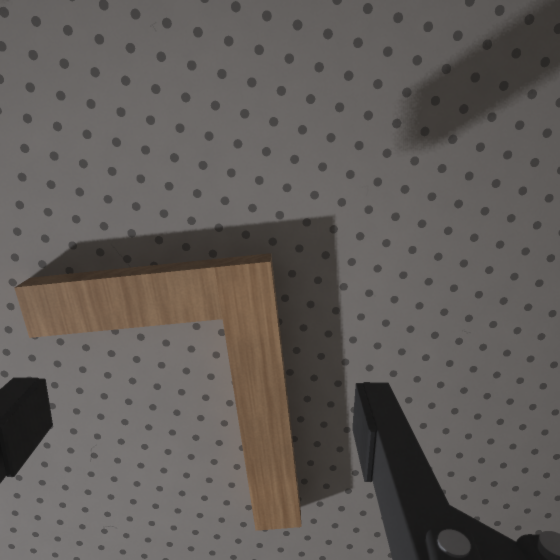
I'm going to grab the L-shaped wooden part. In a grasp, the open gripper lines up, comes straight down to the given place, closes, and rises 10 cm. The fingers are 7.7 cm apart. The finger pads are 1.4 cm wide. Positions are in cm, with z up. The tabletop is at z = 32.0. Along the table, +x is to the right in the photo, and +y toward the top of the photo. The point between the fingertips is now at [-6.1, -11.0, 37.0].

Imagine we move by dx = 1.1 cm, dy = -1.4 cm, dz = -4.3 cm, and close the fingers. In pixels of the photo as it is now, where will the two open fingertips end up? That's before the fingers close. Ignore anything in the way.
[145, 367] and [366, 370]

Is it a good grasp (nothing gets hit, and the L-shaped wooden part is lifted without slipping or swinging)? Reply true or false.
true
